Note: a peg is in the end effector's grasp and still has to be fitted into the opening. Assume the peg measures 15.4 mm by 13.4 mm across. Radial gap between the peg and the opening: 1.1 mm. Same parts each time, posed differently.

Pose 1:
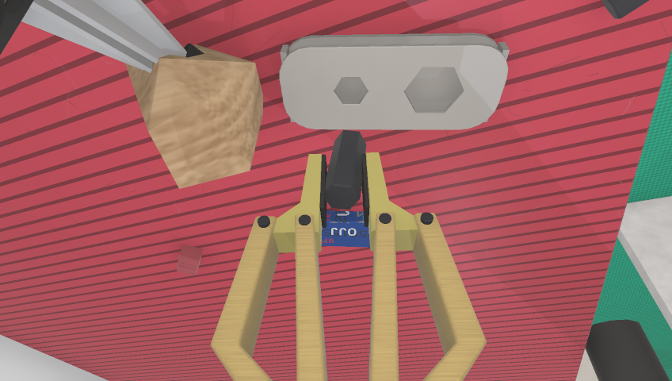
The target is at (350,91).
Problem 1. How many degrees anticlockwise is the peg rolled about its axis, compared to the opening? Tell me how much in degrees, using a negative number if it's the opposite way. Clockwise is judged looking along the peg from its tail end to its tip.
-4
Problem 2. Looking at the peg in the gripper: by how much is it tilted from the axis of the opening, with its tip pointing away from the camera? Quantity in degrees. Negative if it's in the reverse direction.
5
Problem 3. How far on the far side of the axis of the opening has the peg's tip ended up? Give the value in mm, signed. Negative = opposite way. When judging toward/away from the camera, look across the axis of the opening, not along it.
10
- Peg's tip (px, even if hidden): (350,141)

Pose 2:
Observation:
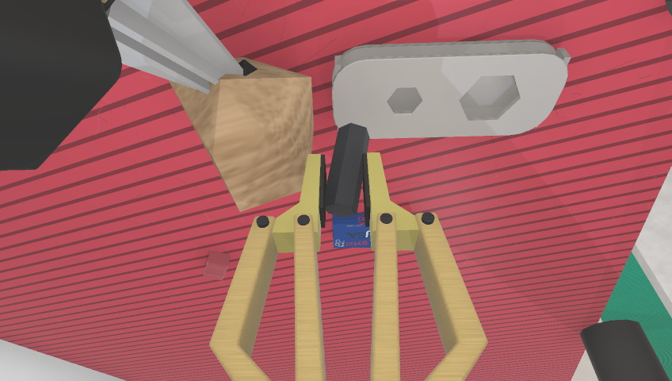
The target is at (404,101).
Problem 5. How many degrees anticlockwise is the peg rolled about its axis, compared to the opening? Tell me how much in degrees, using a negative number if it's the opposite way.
-18
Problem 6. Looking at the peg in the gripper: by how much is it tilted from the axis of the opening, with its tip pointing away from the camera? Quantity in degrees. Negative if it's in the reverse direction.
-13
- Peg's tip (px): (354,131)

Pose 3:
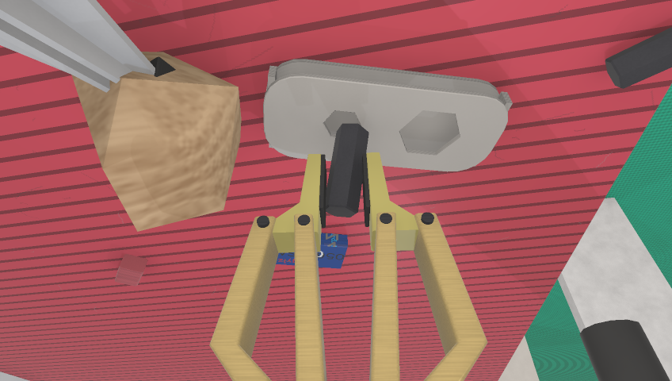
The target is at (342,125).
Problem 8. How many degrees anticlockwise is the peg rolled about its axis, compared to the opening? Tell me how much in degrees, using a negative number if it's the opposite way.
17
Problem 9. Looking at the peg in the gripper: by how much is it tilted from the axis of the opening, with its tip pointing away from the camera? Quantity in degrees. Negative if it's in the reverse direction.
-17
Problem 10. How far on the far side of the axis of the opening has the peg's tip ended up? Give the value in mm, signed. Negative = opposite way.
1
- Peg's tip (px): (352,130)

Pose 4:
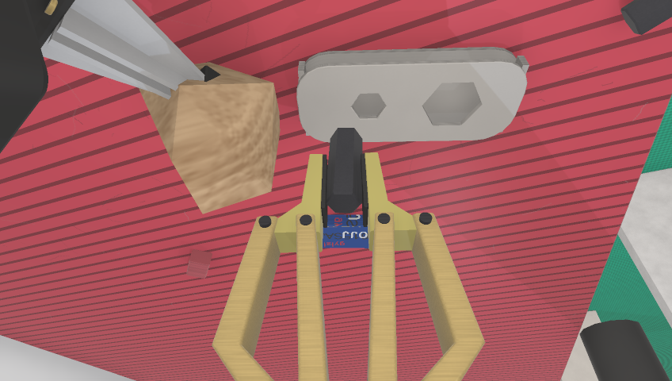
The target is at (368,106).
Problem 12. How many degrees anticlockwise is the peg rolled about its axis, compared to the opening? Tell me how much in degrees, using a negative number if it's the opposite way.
0
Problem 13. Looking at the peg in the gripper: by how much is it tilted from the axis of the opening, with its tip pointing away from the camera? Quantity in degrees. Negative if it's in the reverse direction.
0
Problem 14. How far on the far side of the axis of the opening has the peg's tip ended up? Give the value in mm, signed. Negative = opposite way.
1
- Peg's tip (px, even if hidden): (346,137)

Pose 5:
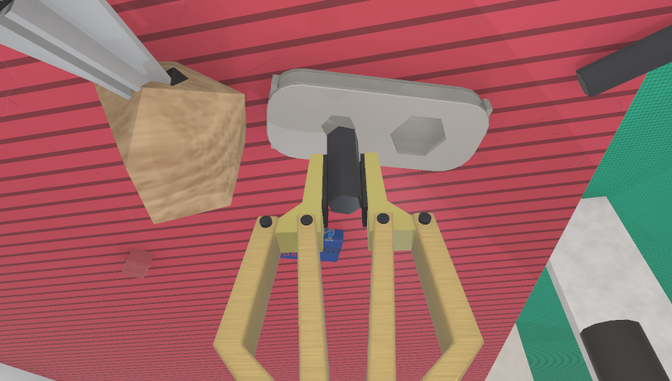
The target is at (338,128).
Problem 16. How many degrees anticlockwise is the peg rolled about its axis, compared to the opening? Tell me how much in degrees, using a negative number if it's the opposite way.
-8
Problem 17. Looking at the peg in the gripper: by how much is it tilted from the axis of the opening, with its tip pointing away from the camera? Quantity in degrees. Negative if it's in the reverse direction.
-1
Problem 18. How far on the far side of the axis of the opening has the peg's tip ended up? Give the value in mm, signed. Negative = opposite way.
-6
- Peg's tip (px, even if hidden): (342,136)
